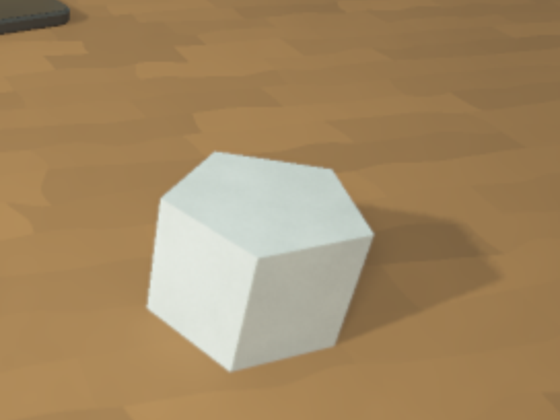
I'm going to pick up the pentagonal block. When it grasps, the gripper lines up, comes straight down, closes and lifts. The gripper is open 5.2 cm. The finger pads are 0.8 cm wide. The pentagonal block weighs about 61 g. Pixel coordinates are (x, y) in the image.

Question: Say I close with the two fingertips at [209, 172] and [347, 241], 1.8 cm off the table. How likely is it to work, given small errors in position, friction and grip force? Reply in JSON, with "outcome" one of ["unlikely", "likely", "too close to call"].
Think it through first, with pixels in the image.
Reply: Way in: clear.
The fingers overlap it by 1.9 cm from their tips.
They only catch its edge, so the first finger pushes it aside.
Answer: {"outcome": "unlikely"}
